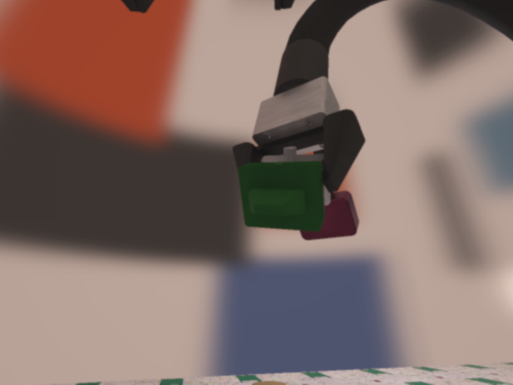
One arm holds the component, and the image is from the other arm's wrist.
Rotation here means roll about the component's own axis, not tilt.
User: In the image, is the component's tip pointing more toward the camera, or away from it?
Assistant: toward
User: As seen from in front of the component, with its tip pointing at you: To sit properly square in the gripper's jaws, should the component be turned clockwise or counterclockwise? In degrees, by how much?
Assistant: 14 degrees counterclockwise
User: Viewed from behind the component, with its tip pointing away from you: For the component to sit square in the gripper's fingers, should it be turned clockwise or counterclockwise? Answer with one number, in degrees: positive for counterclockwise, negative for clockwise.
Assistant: -14
